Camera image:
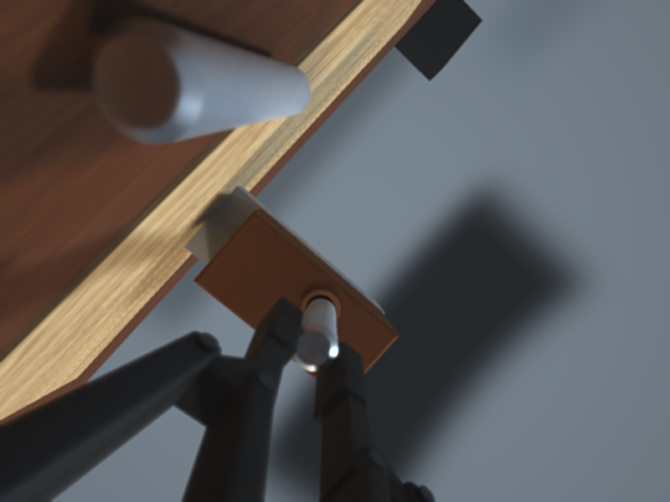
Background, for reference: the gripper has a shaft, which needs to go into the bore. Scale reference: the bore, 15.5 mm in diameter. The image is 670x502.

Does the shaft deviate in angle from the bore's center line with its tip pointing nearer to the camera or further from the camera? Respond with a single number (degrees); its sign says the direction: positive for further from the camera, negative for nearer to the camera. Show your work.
If it were straight, the shaft would be seen about 16° from end-on
It's seen about 7° from end-on
Its back end leans 16 - 7 = 9° nearer to the camera, so its tip points further from the camera
So: 9
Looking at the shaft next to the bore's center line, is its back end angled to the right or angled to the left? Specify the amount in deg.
Left, 3 degrees
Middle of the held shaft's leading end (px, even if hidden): (321, 312)
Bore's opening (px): (320, 309)
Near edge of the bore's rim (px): (317, 295)
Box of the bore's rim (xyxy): [305, 294, 334, 323]
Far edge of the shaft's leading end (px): (323, 323)
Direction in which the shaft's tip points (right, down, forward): [-0.01, 0.02, 1.00]
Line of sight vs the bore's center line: 15 degrees
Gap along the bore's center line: 7.4 mm
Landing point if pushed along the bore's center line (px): (320, 309)
